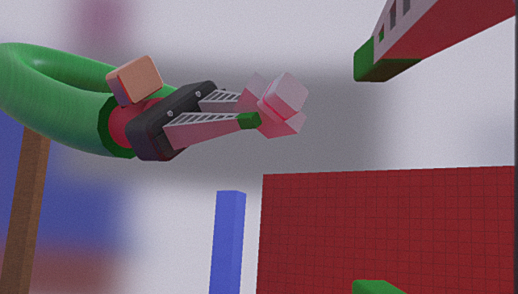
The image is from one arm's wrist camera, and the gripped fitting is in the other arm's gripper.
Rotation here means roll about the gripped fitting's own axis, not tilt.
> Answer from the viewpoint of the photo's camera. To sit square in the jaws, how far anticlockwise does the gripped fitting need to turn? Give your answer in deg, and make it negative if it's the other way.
-16
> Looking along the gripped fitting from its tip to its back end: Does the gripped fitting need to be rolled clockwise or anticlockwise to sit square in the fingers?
Clockwise
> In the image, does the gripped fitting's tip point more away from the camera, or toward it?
Toward
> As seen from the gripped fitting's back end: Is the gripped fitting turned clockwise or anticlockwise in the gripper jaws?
Clockwise
